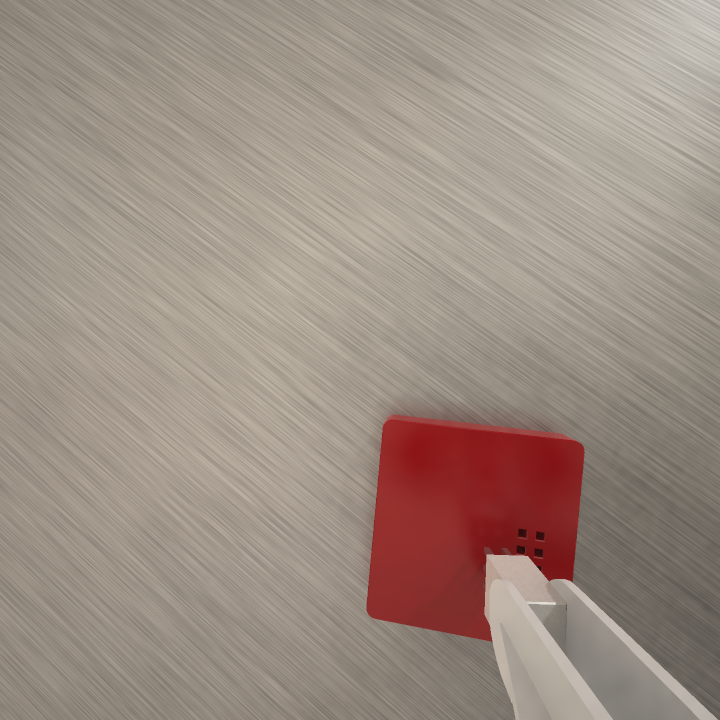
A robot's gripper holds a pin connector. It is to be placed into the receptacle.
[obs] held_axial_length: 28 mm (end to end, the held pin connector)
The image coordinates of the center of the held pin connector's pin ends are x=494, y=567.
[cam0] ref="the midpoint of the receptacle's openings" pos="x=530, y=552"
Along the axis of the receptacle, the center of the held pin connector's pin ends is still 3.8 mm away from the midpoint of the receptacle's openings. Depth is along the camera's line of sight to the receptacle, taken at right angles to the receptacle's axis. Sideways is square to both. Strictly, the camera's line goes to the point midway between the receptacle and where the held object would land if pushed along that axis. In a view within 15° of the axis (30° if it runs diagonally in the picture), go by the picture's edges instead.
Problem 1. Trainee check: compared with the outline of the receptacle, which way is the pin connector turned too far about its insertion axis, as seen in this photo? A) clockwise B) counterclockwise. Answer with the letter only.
B
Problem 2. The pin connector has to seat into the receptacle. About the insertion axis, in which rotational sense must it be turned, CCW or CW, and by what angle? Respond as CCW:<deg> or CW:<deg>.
CW:3
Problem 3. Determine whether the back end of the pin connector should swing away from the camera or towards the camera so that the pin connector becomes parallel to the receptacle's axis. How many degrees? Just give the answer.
4 deg towards
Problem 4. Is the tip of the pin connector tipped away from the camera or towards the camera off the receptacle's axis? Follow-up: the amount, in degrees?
4 deg towards
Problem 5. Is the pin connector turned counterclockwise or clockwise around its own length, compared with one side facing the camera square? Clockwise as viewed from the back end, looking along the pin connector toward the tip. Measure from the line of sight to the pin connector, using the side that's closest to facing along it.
clockwise
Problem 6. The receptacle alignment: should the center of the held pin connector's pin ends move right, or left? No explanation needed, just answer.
right
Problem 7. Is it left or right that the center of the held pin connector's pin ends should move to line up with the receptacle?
right
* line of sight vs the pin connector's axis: 34 deg
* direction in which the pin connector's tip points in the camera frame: [0.00, 0.00, 1.00]
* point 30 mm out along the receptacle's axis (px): x=572, y=622
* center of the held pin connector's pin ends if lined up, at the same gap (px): x=534, y=558
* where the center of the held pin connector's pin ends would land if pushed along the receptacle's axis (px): x=492, y=560
